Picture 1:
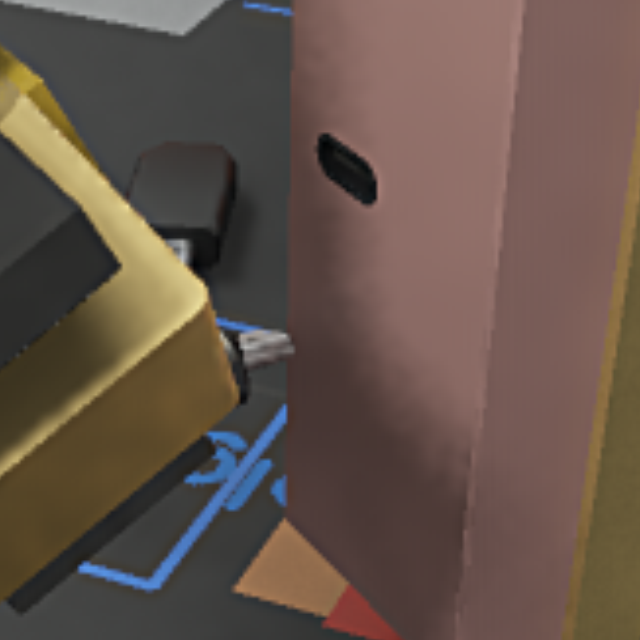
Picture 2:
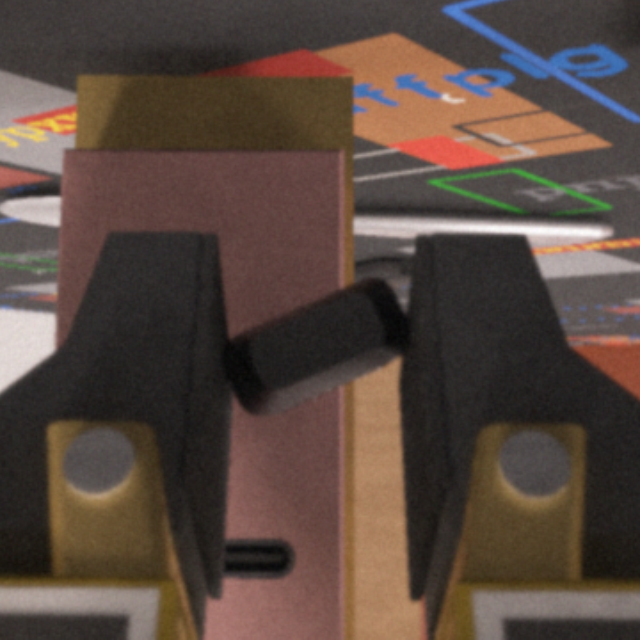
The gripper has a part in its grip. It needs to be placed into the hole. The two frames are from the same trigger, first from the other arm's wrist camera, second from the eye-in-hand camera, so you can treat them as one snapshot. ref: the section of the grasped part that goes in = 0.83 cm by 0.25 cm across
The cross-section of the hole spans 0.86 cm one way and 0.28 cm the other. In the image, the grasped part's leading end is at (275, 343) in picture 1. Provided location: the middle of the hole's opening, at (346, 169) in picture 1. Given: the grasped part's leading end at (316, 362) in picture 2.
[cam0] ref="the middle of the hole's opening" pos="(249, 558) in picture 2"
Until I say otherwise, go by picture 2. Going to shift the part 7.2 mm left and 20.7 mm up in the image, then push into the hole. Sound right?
No. That move goes the wrong way. Roll the part 24° clockwise, as seen from its back end. Move the part 7.2 mm left and 20.7 mm down in the image. Then slide it straight in.

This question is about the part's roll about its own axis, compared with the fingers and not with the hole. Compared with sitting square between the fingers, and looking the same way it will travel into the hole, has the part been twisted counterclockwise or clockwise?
counterclockwise

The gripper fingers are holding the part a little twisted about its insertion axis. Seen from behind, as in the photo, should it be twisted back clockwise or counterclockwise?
Clockwise
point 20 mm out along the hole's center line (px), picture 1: (145, 221)
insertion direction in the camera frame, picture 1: [0.85, -0.33, 0.40]
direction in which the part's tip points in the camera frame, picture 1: [0.85, -0.33, 0.40]
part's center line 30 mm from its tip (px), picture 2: (316, 345)
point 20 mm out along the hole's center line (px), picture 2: (235, 587)
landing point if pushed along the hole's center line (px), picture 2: (316, 363)
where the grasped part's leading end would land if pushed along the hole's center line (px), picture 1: (300, 335)

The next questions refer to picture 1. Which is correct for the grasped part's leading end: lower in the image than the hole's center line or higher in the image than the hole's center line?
lower
